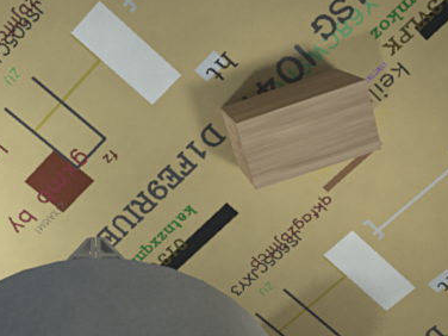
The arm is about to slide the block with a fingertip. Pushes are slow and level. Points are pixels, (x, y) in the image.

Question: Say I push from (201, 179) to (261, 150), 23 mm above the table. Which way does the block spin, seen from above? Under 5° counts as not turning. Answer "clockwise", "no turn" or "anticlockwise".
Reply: no turn
